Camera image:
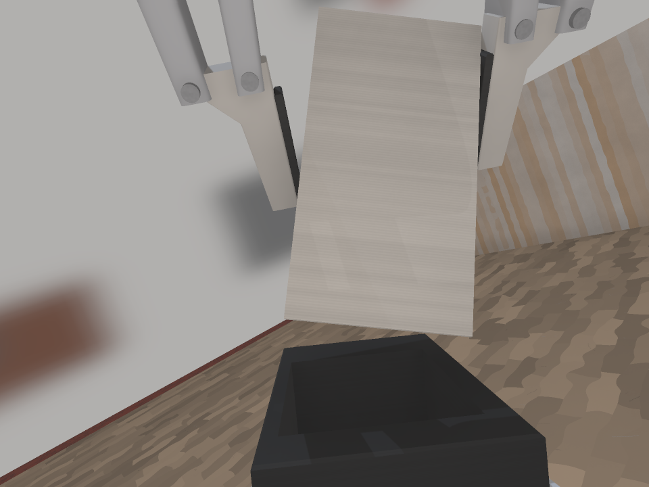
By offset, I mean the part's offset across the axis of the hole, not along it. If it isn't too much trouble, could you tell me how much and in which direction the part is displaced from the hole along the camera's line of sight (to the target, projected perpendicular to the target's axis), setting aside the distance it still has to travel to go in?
2.7 mm away from the camera
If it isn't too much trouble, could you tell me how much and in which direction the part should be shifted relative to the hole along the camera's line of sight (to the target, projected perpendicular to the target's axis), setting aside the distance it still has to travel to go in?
2.7 mm toward the camera
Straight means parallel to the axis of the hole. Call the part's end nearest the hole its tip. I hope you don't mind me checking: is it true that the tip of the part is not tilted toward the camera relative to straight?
No
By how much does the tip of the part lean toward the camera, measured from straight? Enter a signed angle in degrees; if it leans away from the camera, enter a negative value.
11°
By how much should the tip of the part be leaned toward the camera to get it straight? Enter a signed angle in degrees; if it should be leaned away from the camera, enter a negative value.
-11°
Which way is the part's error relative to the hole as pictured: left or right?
Right
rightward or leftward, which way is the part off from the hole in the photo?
rightward
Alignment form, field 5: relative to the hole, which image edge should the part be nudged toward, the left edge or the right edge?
Left edge
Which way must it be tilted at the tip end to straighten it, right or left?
right
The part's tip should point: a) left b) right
b
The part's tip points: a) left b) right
a
